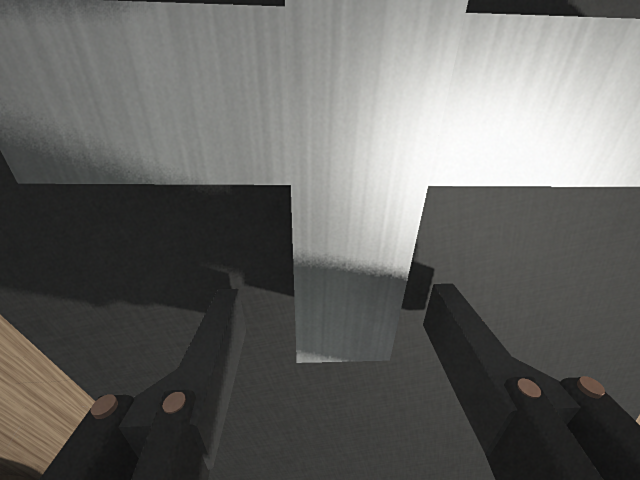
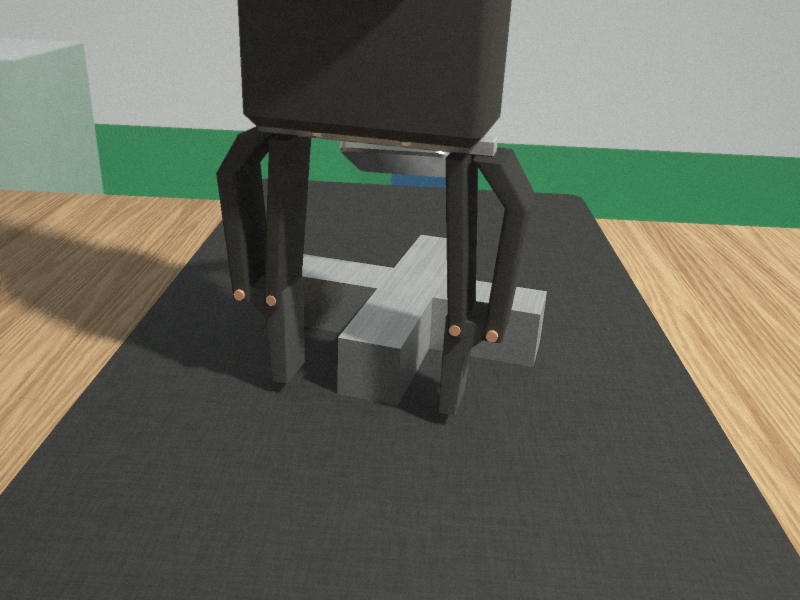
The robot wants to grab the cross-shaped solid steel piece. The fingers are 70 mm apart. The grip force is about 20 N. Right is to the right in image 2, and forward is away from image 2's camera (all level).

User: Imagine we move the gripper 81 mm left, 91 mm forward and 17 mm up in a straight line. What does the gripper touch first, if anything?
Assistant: The cross-shaped solid steel piece
